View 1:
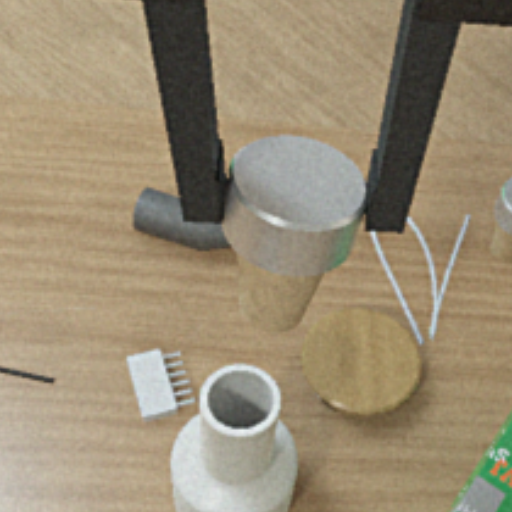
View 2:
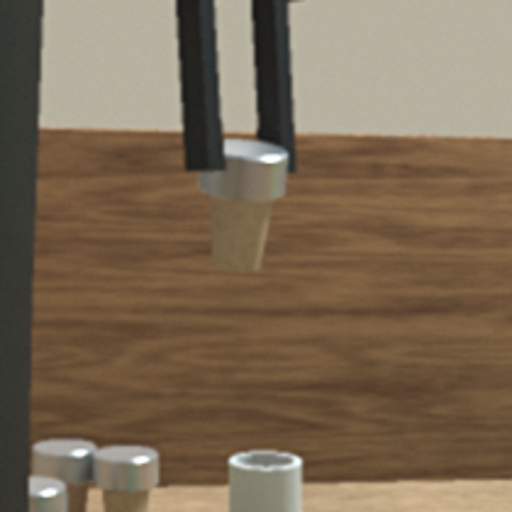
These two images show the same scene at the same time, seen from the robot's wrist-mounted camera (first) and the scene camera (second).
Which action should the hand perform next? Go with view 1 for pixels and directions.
Tilt the gripped part's rear end 4° left and 8° towards the camera, pivoting on its tip. Shift the gripped part 6.4 mm left and 9.9 mm away from the camera. Then slide it straight in.
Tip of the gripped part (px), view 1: (272, 307)
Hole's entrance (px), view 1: (240, 399)
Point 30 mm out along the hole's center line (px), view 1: (244, 355)
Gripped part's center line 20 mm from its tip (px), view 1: (283, 254)
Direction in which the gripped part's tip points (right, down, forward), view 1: [-0.22, 0.63, 0.74]
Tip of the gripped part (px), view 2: (235, 266)
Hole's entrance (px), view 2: (265, 460)
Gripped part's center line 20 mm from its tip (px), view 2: (239, 213)
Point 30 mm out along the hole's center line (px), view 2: (266, 382)
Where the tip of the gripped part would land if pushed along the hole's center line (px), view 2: (234, 458)
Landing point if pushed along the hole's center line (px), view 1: (256, 427)
